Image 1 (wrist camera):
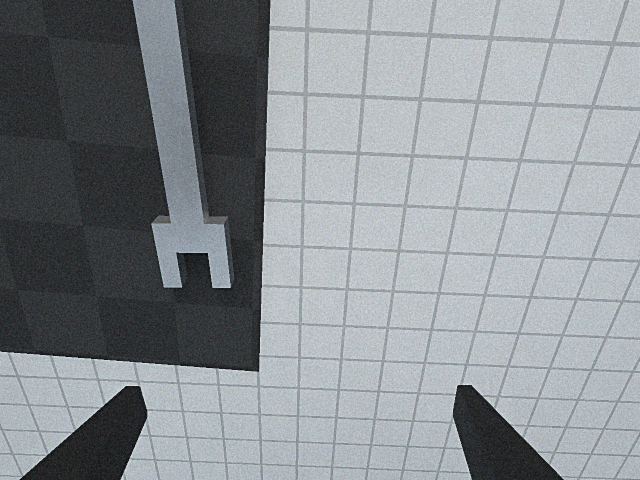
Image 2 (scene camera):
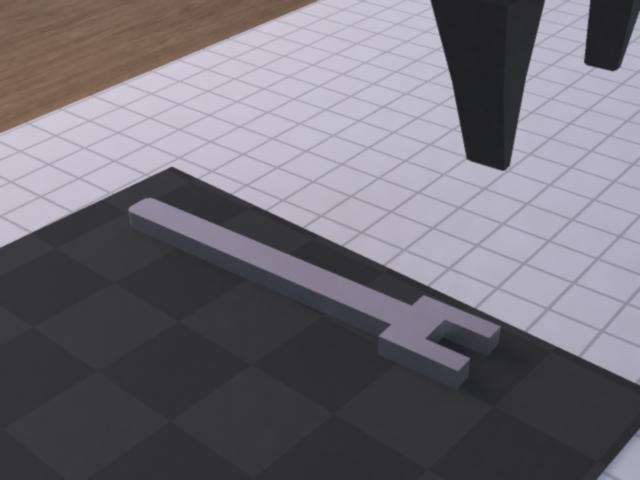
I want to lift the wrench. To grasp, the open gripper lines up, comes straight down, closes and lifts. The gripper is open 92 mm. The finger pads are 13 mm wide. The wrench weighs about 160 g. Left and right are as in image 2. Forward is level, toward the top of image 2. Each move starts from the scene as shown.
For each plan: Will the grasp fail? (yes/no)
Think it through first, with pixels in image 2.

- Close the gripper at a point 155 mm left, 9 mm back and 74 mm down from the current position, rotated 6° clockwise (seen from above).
Open fingertips: (12, 360) and (206, 250)
Their height above the table: 2 mm
Way in: a finger hits the wrench at (196, 233).
Answer: yes

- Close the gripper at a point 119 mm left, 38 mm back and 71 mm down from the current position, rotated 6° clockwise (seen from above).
Open fingertips: (99, 409) and (291, 283)
Their height above the table: 5 mm
Way in: a finger hits the wrench at (281, 274).
Answer: yes

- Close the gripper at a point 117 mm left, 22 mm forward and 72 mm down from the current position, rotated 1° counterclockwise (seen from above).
Open fingertips: (147, 306) and (292, 202)
Their height above the table: 5 mm
Way in: clear.
The fingers overlap it by 4 mm from their tips.
Width at the pads: 13 mm
Once gripped, the pads press on it head-on.
Weight: about 160 g
Center of mass: (305, 283), 39 mm horizontally from the middle of where it's gripped
The pads can hold that.
Answer: no
